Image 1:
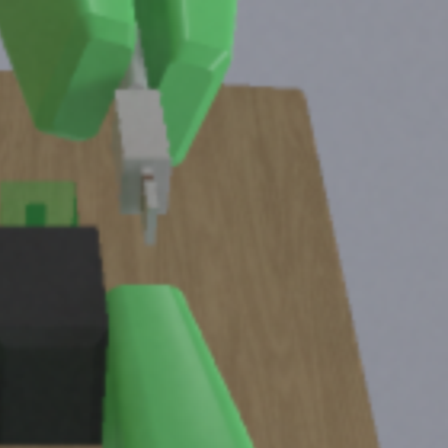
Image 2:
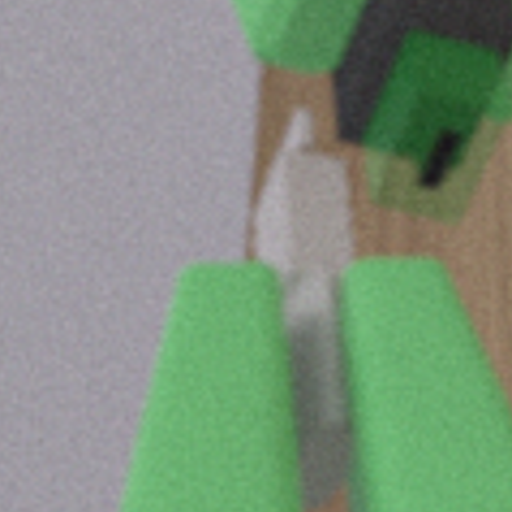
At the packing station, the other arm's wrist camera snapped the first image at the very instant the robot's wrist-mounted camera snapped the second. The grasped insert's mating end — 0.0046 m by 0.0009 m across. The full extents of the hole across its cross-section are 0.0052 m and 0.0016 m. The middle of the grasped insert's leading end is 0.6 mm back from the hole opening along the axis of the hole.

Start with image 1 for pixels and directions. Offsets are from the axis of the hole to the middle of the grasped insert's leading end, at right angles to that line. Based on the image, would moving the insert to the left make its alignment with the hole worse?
No

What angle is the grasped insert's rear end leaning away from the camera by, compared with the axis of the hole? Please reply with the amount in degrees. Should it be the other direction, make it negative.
0

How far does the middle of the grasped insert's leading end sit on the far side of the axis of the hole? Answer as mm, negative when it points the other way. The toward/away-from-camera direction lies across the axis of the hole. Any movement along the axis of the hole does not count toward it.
1.9

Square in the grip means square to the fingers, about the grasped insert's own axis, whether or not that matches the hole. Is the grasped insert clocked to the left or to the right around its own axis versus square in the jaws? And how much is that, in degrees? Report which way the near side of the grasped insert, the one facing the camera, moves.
Left, 17°
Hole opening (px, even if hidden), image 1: (35, 226)
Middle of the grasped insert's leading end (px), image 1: (151, 226)
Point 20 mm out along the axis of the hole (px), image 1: (27, 109)
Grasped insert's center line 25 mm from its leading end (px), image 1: (129, 84)
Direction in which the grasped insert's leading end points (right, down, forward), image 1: [0.00, 0.56, -0.83]
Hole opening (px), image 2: (440, 159)
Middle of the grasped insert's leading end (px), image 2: (294, 133)
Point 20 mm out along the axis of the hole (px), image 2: (469, 345)
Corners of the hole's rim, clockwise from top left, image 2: (442, 128), (462, 134), (437, 189), (417, 184)
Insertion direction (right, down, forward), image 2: [-0.02, -0.53, 0.85]
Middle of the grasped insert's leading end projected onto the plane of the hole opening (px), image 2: (293, 128)
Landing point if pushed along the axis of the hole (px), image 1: (152, 230)
